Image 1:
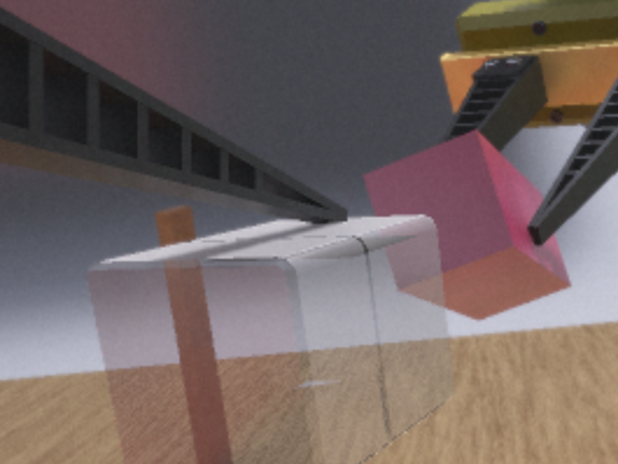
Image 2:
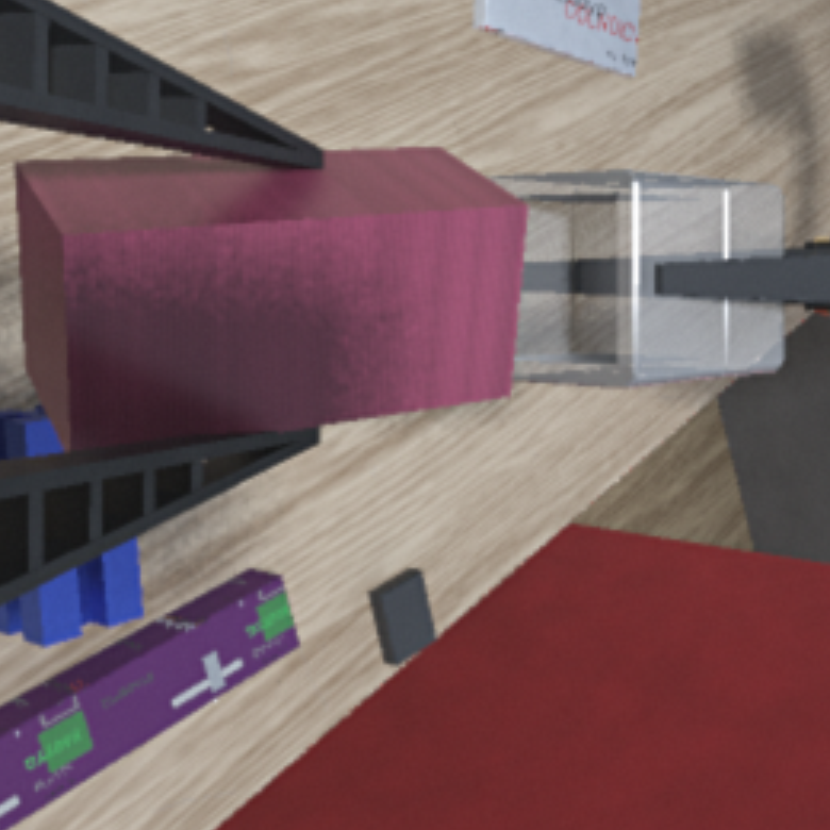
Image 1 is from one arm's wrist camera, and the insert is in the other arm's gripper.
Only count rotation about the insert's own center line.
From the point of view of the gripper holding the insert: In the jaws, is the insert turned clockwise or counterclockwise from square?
Clockwise

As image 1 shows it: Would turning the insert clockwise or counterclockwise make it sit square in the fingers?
Clockwise

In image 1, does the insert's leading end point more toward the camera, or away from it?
Toward

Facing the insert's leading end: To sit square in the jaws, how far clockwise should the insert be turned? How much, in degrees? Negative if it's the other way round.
21
